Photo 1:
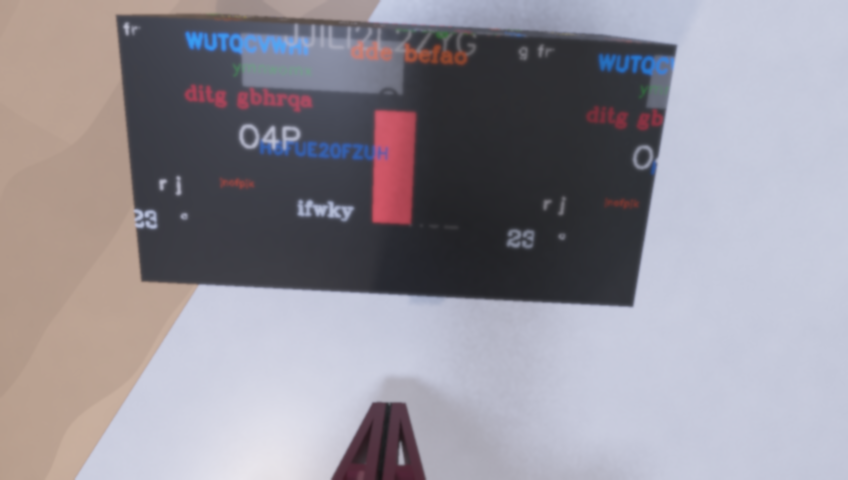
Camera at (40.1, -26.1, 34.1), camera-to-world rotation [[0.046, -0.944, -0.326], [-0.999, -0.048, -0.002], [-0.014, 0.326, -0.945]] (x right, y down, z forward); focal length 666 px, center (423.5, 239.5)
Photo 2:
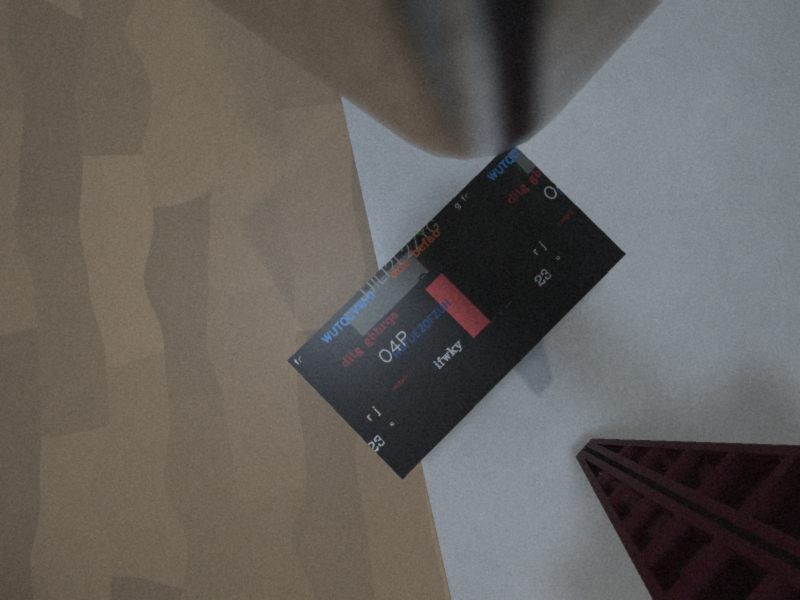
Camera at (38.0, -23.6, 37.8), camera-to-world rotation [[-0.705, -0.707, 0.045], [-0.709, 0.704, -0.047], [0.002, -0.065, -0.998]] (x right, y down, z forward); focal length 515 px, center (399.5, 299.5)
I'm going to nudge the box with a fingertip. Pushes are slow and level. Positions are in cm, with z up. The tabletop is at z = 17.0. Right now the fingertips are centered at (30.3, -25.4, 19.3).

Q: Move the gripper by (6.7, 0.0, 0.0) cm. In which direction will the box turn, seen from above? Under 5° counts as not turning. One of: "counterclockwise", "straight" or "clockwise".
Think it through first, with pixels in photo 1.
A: The push goes from (389, 410) to (399, 154).
In photo 1, it goes mostly up.
The center of mass is at (399, 143).
The push's line passes through the center of mass.
Pushing up, through the center of mass, slides it with almost no turn.
Answer: straight
